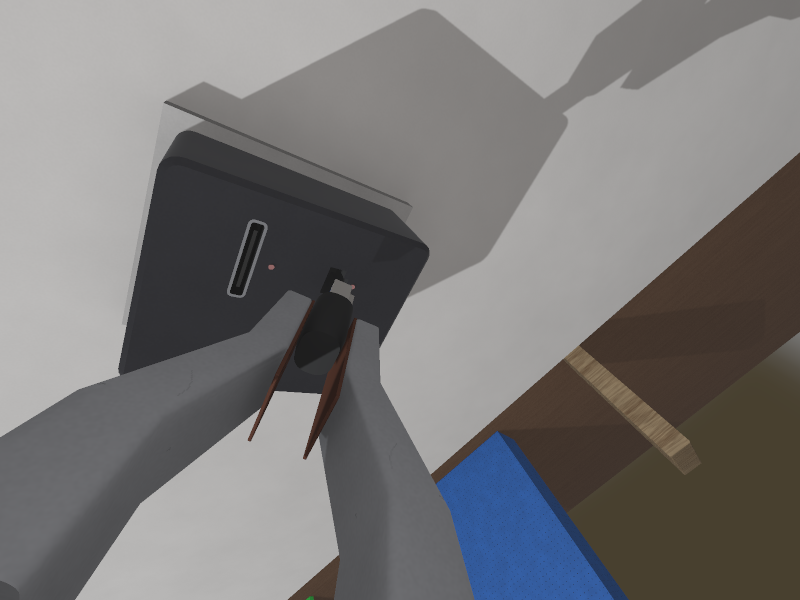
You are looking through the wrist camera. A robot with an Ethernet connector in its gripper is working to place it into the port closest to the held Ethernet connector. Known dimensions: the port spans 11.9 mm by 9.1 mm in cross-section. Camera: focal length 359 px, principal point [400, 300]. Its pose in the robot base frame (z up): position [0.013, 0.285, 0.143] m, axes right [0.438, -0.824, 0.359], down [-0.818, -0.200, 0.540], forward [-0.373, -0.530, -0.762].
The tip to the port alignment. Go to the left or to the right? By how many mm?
0 mm
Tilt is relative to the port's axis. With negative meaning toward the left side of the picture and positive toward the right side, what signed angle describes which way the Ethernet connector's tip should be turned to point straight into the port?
-18°
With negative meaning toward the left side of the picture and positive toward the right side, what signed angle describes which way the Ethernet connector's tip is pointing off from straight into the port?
+18°
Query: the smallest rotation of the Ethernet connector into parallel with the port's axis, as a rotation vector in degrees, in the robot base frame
[23, 1, 0]
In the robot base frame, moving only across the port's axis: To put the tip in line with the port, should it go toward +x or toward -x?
-x
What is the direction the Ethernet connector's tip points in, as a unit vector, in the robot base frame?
[0.02, -0.39, -0.92]
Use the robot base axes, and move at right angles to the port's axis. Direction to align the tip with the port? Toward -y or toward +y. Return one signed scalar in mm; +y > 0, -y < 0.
-1
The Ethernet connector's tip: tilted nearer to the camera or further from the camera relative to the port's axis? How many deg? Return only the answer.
Further, 15 degrees
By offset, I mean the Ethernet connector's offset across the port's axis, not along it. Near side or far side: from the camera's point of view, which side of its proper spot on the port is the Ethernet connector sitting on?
Near side
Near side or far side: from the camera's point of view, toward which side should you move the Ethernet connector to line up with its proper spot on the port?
Far side
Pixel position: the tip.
[338, 295]
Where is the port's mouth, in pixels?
[333, 281]
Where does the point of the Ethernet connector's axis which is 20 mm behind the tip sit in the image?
[328, 321]
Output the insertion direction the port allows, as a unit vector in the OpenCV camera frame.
[-0.36, -0.54, 0.76]
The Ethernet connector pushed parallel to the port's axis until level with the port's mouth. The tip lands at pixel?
[331, 279]
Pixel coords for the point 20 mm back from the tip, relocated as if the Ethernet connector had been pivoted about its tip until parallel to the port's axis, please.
[352, 327]
